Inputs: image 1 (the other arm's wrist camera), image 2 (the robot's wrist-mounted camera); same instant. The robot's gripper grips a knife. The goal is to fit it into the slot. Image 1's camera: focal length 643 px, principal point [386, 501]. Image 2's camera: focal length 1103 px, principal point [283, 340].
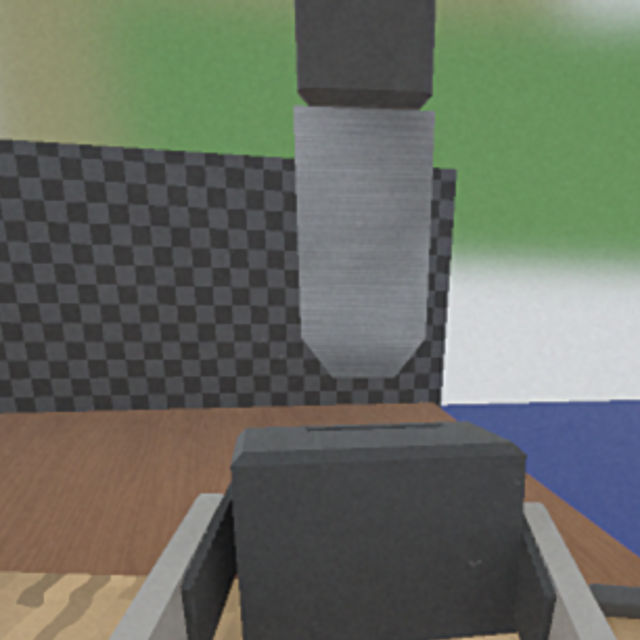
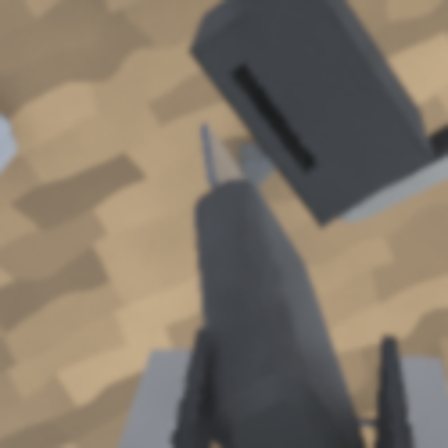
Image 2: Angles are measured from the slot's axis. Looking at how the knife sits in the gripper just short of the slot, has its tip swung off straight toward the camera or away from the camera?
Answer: Its tip has swung 6° away from the camera.
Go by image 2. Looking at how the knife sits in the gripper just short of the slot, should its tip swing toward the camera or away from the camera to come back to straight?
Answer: Its tip should swing 6° toward the camera.
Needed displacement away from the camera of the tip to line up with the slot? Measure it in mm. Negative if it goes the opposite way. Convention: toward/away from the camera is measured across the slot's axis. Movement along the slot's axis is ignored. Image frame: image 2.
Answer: -7.8
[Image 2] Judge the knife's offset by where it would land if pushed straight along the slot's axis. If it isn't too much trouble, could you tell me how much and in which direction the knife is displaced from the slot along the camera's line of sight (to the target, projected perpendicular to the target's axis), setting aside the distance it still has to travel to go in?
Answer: 7.8 mm away from the camera
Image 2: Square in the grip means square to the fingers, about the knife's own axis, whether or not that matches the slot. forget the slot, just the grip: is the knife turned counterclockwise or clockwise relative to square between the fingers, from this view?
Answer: counterclockwise
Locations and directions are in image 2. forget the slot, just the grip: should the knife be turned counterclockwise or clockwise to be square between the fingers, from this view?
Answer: clockwise
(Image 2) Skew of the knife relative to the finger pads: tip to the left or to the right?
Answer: Left
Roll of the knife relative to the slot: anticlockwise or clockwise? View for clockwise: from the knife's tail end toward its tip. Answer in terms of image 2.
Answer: Clockwise
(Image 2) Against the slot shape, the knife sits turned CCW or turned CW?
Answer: CW
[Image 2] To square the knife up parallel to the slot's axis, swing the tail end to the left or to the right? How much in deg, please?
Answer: 6° left
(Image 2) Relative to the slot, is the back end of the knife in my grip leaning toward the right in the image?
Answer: Yes
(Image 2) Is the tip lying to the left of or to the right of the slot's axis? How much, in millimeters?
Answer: 6.8 mm left
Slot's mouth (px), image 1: [376, 427]
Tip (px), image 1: [363, 377]
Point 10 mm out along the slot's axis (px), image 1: [376, 373]
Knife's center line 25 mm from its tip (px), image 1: [364, 242]
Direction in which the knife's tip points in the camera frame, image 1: [-0.02, 0.91, 0.41]
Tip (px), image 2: [233, 165]
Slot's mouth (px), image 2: [274, 120]
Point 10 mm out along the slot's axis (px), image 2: [272, 136]
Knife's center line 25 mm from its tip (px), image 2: [242, 202]
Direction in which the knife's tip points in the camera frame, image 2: [-0.10, -0.41, 0.91]
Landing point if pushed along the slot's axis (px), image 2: [236, 151]
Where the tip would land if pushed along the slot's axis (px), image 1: [364, 419]
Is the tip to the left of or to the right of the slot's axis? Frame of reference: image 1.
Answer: Left
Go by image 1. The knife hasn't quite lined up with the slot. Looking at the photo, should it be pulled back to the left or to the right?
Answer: It should be pulled back to the right.
